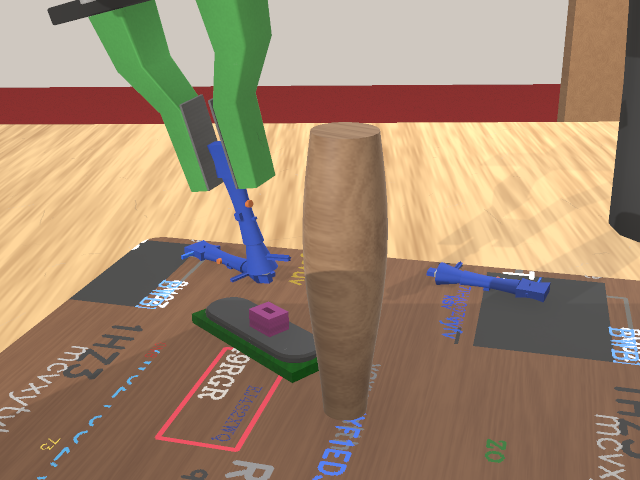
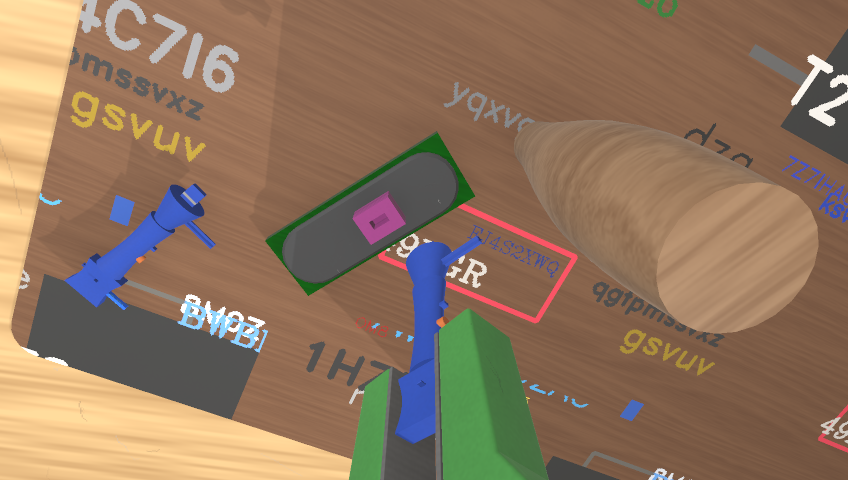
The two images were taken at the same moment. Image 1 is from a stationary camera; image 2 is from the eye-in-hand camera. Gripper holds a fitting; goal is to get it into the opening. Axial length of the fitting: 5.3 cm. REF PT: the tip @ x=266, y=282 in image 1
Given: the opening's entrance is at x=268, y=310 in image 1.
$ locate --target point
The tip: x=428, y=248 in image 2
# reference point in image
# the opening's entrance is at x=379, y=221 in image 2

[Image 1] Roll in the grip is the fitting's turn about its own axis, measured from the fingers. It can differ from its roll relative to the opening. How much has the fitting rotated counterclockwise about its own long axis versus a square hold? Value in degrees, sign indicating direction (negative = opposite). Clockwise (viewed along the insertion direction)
-7

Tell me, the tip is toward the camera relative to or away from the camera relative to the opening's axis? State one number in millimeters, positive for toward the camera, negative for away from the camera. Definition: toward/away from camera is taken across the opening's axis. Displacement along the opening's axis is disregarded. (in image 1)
14

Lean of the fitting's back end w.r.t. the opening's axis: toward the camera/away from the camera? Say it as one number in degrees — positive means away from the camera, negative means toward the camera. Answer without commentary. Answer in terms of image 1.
2

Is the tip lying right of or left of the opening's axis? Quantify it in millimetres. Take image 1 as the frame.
0 mm

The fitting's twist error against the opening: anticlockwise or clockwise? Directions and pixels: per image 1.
The twist error is anticlockwise.
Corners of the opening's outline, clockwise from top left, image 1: x=261, y=309, x=267, y=307, x=275, y=311, x=270, y=313
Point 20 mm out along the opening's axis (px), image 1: x=266, y=262
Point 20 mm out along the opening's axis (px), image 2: x=376, y=245
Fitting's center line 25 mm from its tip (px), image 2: x=429, y=313
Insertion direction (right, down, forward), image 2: [-0.05, -0.34, 0.94]
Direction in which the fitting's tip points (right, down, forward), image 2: [0.01, -0.56, 0.83]
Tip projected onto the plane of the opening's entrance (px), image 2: x=425, y=226
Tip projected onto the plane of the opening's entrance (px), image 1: x=268, y=327

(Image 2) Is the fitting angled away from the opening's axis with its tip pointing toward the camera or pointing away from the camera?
Toward

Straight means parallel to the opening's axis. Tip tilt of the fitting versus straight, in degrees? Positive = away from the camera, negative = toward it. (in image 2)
-14°

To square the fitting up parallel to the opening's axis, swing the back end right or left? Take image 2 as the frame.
Right

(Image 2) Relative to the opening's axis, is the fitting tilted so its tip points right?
Yes
